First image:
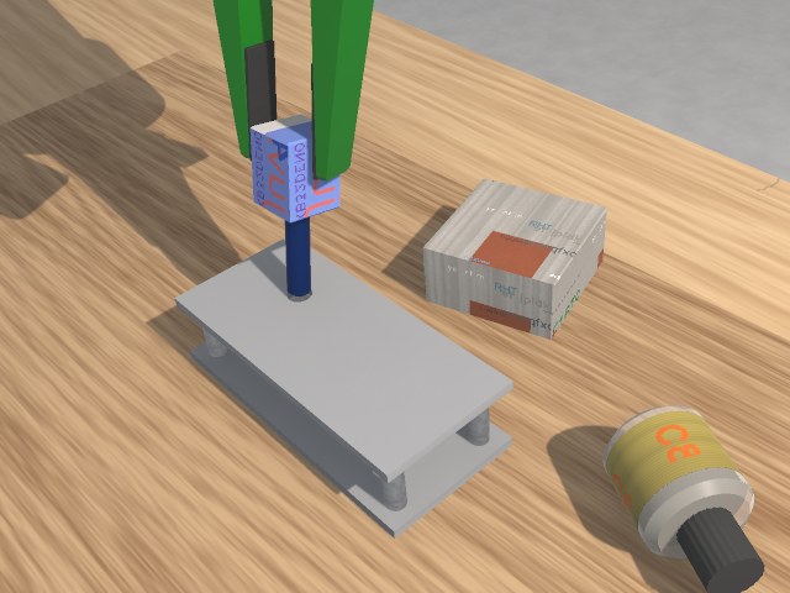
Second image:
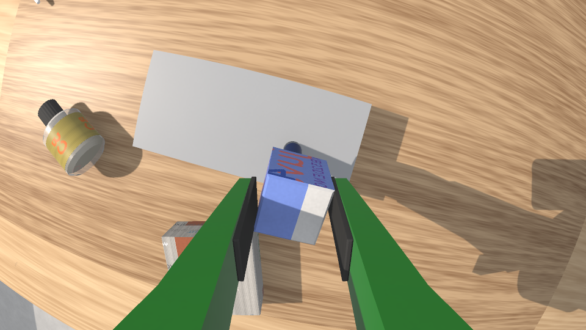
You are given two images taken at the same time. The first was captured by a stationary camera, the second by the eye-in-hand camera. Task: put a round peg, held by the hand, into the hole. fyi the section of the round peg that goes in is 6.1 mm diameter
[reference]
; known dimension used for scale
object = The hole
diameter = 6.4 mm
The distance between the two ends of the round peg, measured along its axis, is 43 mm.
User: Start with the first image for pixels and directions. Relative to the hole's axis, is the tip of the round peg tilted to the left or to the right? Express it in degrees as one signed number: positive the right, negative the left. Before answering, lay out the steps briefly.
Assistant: Tip at (299, 291)
30 mm back along its center line: (296, 180)
If it were straight, that would be at (280, 190)
The difference has a component of 17.3 px to the right
At about 4.32 px/mm, that's 17.3 / 4.32 = 4.0 mm
Its back end leans asin(4.0 / 30) = 8° that way, so its tip points to the left
=> -8
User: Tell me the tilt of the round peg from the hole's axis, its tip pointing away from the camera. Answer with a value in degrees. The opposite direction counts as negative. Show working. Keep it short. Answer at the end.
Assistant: If it were straight, the round peg would be seen about 52° from end-on
It's seen about 60° from end-on
Its back end leans 60 - 52 = 8° further from the camera, so its tip points nearer to the camera
=> -8
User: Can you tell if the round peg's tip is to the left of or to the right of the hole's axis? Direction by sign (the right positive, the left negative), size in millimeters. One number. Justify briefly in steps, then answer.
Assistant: Tip at (299, 291), hole at (299, 293)
Gap along the axis ≈ 0.6 mm
Pushed straight in, it lands at (299, 293)
Its miss has a component of 0.2 px to the left
Scale that way ≈ 4.01 px/mm
Offset = 0.2 / 4.01 = 0.0 mm
=> 0.0
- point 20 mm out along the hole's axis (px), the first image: (287, 228)
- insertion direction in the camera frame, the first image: [0.08, 0.78, 0.63]
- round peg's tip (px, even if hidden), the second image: (292, 150)
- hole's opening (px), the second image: (292, 150)
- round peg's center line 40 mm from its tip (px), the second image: (292, 206)
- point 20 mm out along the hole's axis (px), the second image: (292, 159)
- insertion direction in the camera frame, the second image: [0.00, -0.17, 0.99]
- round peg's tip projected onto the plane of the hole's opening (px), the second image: (292, 150)
